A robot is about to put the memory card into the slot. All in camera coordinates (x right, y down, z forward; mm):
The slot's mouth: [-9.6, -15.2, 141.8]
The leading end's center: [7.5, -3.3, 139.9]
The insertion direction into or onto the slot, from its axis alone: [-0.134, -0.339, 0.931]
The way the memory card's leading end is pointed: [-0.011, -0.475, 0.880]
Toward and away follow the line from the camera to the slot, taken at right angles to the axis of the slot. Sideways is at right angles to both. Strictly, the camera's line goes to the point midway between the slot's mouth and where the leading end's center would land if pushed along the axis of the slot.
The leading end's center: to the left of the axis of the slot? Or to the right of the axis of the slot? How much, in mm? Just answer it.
right, 11 mm
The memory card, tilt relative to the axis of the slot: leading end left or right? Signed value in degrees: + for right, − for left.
10
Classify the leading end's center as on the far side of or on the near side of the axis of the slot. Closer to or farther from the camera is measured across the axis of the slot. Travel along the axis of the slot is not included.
far side
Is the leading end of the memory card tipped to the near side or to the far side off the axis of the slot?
near side
